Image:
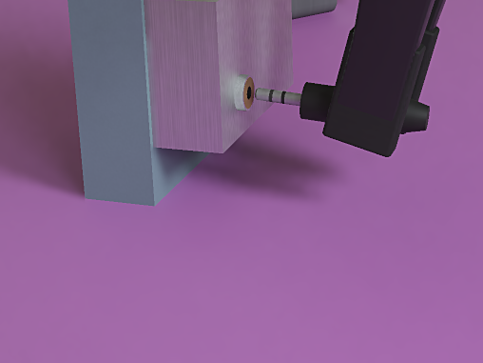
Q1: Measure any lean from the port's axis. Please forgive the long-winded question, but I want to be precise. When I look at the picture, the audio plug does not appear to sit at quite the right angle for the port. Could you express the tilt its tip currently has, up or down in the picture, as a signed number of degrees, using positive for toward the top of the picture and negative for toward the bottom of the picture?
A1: +4°
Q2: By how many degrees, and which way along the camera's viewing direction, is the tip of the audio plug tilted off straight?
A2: 5° toward the camera
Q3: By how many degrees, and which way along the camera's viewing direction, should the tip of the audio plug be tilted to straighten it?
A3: 5° away from the camera
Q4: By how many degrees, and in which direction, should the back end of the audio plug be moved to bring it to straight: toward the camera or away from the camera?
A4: 5°, toward the camera
